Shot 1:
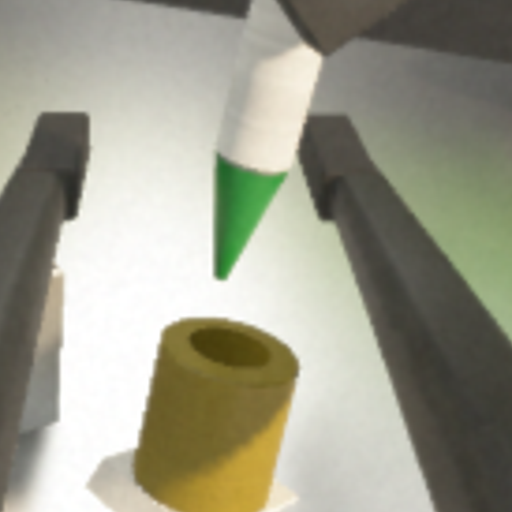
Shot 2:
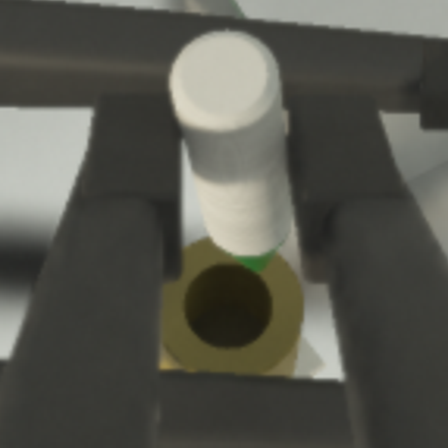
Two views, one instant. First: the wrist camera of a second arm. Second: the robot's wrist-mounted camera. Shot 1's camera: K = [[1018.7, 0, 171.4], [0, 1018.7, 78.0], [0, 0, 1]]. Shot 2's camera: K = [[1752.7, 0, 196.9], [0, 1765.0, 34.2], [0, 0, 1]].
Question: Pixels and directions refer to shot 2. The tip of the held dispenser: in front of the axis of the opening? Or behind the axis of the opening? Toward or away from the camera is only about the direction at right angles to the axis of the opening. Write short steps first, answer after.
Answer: Shot 2: tip at (258, 264), opening at (228, 305)
Shot 1: tip at (219, 278), opening at (230, 347)
Let g be the gap along the axis, d the offset away from shot 2's camera, and s the offset to the right in shot 2
s ≈ 3.2 mm
In shot 2 it looks 4.9 mm out along the axis: 0.31 g + 0.95 d - 0.02 s = 4.9
In shot 1 it looks 8.0 mm out along the axis: 0.91 g - 0.08 d + 0.41 s = 8.0
Solving: g = 7.6 mm, d = 2.7 mm
Answer: Behind
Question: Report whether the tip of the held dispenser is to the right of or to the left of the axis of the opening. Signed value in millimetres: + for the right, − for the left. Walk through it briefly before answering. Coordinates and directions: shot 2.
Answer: Tip at (258, 264), opening at (228, 305)
Gap along the axis ≈ 7.5 mm
Pushed straight in, it lands at (256, 285)
Its miss has a component of 26.9 px to the right
Scale that way ≈ 8.41 px/mm
Offset = 26.9 / 8.41 = 3.2 mm
Answer: 3.2
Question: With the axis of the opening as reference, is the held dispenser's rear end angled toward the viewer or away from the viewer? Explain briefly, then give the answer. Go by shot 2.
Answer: Tip at (258, 264)
50 mm back along its center line: (226, 86)
If it were straight, that would be at (275, 75)
The difference has a component of 13.3 px toward the viewer
At about 10.11 px/mm, that's 13.3 / 10.11 = 1.3 mm
Its rear end leans asin(1.3 / 50) = 1° that way, so its tip points away from the viewer
Answer: Toward
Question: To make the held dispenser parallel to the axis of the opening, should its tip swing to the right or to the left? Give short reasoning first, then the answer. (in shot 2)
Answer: Tip at (258, 264)
50 mm back along its center line: (226, 86)
If it were straight, that would be at (275, 75)
The difference has a component of 48.7 px to the left
At about 11.12 px/mm, that's 48.7 / 11.12 = 4.4 mm
Its rear end leans asin(4.4 / 50) = 5° that way, so its tip points to the right
Answer: Left
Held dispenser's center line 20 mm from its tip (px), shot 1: (258, 134)
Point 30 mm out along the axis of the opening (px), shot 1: (282, 120)
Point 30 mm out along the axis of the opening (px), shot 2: (232, 213)
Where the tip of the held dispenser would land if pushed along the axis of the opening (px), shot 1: (207, 332)
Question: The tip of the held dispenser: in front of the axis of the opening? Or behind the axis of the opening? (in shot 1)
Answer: Behind
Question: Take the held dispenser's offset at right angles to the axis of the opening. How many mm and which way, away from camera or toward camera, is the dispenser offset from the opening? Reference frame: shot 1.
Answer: 2.7 mm away from the camera.
